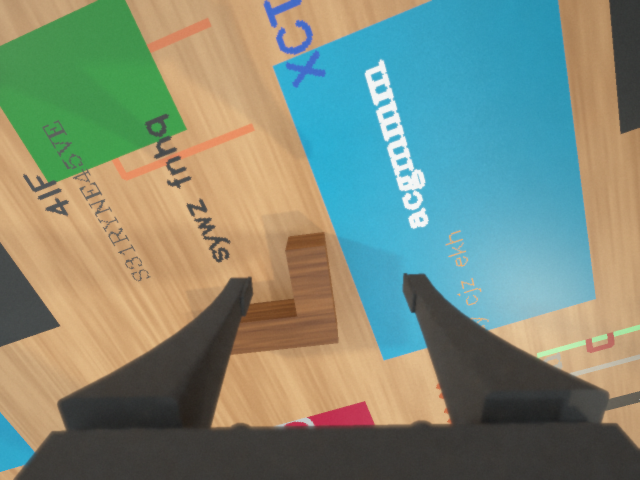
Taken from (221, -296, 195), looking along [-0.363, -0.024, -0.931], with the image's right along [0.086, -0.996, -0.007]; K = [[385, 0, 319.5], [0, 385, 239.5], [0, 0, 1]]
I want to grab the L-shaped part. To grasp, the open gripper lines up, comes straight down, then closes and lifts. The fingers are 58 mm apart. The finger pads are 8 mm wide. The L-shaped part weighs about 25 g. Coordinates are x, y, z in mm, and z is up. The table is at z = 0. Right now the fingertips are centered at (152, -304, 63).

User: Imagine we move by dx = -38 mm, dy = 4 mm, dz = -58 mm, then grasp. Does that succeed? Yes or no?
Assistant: Yes
